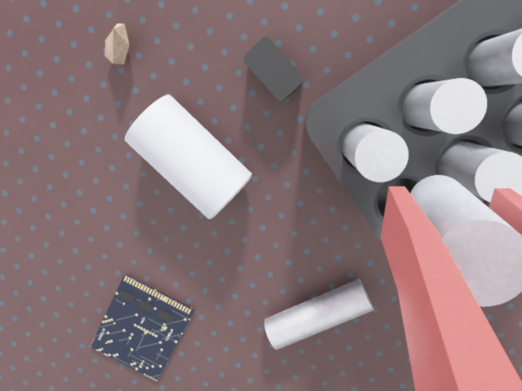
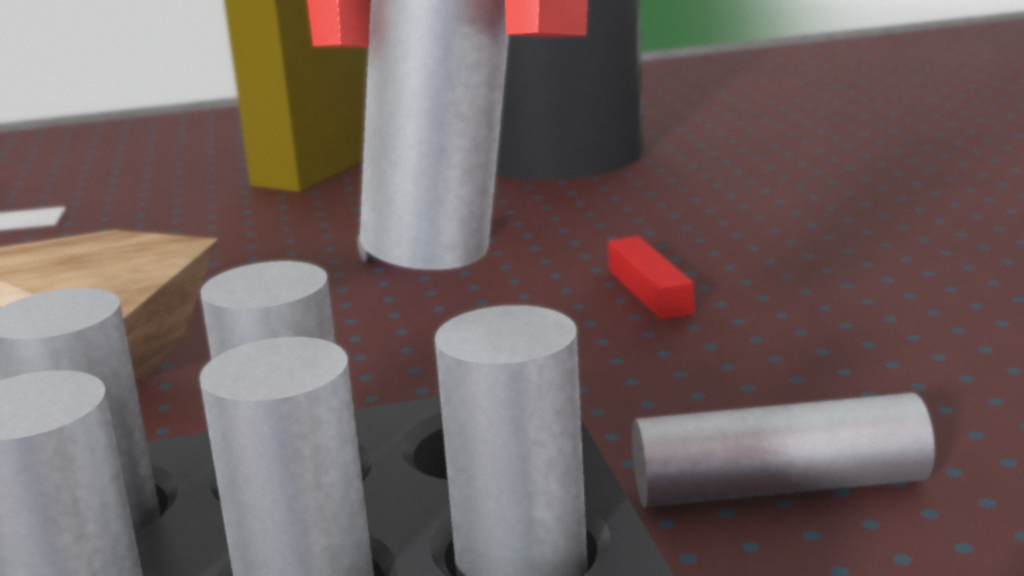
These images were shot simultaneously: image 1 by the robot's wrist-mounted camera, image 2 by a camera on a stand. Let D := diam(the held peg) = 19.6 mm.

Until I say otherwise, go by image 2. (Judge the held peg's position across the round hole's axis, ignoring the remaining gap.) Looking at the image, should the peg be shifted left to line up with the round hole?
No

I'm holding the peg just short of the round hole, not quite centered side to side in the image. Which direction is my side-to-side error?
Leftward.

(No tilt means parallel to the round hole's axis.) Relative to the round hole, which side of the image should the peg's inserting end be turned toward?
Right

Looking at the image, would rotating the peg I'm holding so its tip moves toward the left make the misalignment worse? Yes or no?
Yes

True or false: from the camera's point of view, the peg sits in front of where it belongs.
True

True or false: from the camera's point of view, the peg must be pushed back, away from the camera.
True

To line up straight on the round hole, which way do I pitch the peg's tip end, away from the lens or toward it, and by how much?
Toward the lens, 6°

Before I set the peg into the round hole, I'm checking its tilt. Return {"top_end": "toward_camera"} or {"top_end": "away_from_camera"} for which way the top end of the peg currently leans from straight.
{"top_end": "toward_camera"}
